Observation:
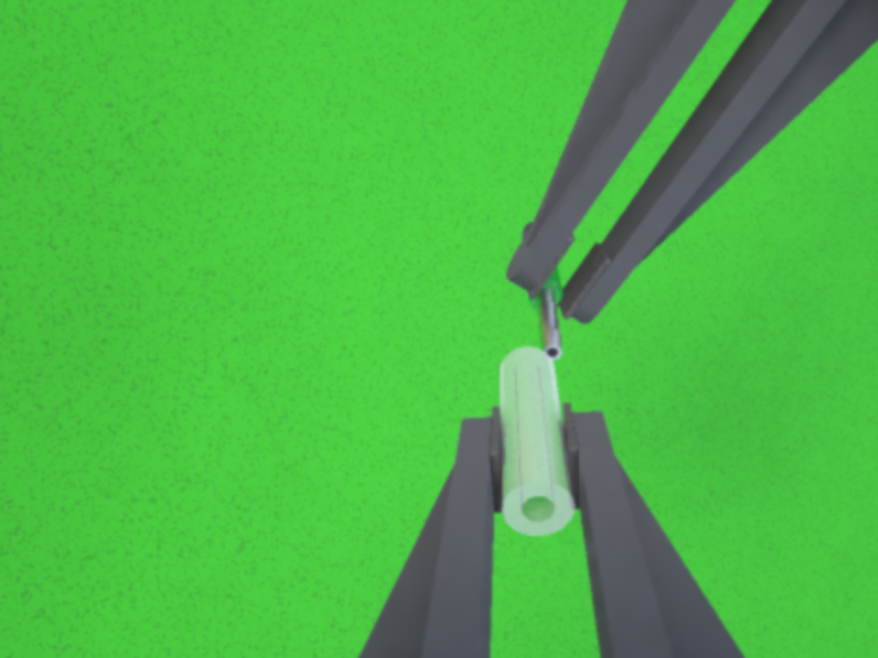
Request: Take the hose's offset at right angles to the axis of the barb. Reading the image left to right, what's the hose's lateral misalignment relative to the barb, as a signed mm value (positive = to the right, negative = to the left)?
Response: -5.1 mm
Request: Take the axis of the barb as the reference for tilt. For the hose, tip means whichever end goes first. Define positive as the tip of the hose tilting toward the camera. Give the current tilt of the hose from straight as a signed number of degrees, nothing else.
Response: -5
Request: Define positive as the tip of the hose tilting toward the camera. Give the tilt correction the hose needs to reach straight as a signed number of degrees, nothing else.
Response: 5
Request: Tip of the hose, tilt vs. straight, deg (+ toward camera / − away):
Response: -5°
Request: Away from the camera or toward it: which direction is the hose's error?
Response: Away from the camera.
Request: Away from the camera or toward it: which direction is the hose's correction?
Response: Toward the camera.
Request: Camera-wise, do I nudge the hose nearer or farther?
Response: nearer
